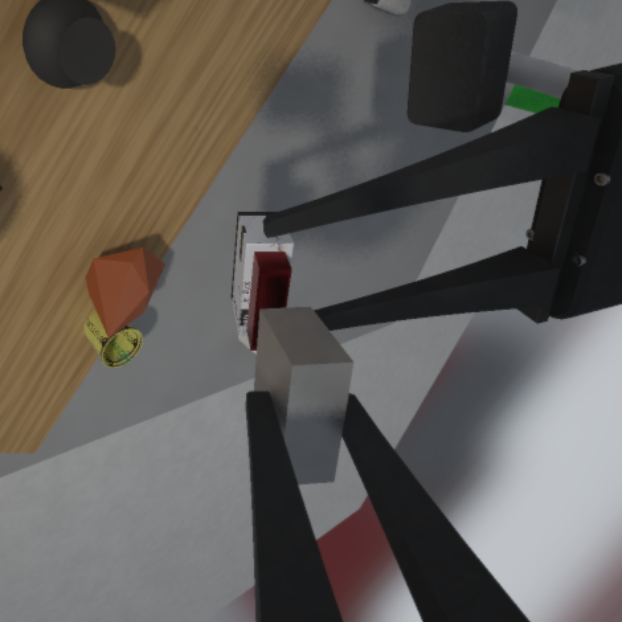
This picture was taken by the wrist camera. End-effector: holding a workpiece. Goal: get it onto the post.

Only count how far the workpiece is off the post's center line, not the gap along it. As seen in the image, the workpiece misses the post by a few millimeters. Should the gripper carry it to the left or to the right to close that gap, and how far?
To the right, 1 mm
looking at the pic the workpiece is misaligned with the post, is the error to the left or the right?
to the left
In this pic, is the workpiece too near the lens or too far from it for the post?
Too far
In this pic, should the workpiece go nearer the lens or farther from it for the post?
Nearer
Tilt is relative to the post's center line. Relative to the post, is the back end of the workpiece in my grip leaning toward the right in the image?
Yes
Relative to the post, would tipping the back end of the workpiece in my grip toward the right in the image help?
No
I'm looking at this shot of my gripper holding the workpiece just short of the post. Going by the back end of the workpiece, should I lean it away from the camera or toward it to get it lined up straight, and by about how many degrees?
Away from the camera, 4.6°
